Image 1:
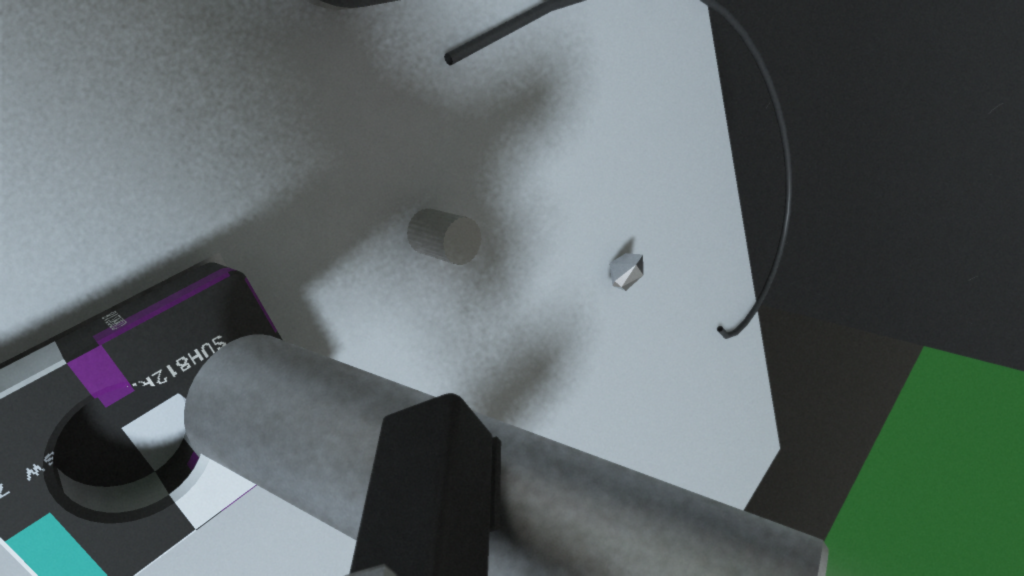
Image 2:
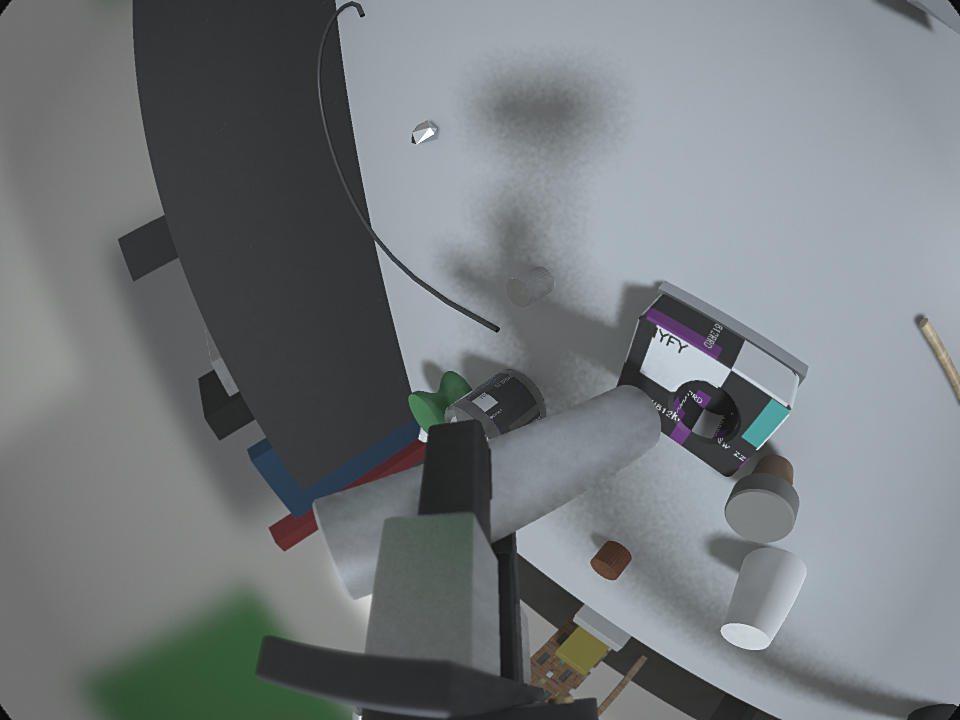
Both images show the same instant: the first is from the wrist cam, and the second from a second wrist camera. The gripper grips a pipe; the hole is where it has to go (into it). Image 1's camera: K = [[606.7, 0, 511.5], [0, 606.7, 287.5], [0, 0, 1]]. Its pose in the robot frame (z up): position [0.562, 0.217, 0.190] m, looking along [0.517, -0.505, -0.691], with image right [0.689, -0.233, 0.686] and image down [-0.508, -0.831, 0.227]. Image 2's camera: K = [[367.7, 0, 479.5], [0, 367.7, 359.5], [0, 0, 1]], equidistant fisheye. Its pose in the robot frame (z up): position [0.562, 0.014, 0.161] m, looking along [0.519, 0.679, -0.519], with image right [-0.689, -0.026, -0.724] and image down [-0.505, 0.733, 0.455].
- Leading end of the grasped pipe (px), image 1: (246, 396)
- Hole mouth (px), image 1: (135, 451)
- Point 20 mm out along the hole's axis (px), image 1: (151, 480)
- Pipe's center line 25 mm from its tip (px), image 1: (316, 428)
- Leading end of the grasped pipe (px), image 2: (631, 420)
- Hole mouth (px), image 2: (703, 413)
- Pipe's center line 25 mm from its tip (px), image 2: (593, 440)
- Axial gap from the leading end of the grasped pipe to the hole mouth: 22.2 mm
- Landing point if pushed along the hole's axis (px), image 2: (654, 390)
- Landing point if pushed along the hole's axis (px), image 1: (219, 375)

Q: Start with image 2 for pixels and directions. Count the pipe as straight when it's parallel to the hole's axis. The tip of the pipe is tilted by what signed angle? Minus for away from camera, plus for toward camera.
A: -13.1°

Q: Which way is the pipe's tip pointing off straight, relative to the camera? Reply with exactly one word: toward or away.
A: away

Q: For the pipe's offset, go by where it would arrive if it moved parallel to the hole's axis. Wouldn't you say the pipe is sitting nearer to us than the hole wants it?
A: No

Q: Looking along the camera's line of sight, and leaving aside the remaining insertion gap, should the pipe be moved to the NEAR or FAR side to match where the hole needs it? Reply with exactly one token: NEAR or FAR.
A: NEAR

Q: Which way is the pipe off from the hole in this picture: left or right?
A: left

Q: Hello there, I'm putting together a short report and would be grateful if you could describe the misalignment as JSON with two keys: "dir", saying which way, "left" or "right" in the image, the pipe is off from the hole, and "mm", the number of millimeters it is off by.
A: {"dir": "left", "mm": 25.8}

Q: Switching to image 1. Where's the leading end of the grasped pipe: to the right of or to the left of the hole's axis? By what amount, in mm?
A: Right, 21.6 mm

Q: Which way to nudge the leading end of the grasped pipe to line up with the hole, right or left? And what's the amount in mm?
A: Left, 21.6 mm
